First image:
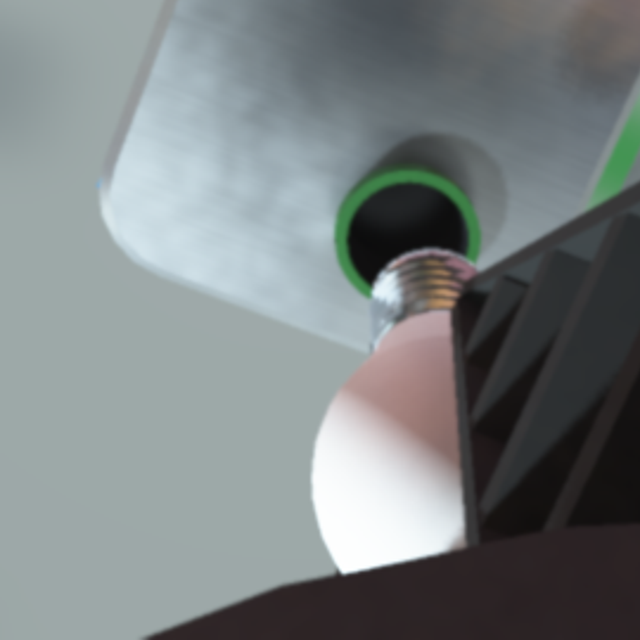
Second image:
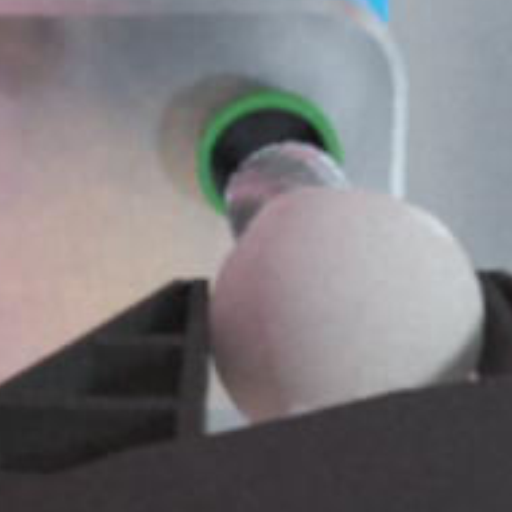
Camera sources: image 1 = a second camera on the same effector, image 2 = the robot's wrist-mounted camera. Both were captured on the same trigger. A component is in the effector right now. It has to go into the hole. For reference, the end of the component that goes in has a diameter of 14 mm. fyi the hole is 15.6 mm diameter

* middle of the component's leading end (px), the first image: [431, 303]
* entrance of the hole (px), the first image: [407, 240]
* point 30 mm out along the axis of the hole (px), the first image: [436, 350]
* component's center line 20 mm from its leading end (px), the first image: [445, 411]
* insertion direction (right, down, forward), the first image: [0.00, -0.19, 0.98]
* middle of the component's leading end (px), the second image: [285, 199]
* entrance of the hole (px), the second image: [269, 165]
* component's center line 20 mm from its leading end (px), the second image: [323, 278]
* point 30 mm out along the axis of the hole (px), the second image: [287, 266]
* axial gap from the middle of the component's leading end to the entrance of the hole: 16 mm
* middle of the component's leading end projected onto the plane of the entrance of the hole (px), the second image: [276, 153]
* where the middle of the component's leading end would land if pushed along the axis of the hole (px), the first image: [416, 251]

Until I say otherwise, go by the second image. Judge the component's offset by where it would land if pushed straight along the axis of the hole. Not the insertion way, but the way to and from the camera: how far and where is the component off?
1 mm too close to the camera

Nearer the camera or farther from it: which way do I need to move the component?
Farther from it.

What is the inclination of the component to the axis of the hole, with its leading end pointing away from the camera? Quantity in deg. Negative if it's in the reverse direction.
-1.4

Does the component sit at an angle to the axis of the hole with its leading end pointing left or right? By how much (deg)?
5.8° left

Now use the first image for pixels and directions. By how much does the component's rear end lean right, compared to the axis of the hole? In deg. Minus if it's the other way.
-3.9

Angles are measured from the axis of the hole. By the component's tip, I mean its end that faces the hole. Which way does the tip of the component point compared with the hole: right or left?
Right
